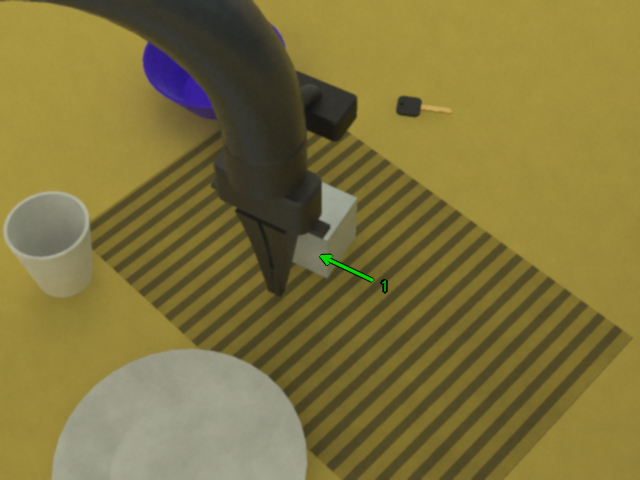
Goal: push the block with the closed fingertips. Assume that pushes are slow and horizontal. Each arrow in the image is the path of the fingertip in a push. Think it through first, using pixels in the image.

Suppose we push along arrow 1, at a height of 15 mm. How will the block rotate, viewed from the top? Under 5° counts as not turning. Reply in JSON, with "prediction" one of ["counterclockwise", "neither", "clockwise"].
Center of mass: (322, 229)
Path: (371, 280) to (321, 256)
Looking along the push, its line passes 17 mm left of the center of mass.
Pushing on the left turns it clockwise.
Answer: {"prediction": "clockwise"}
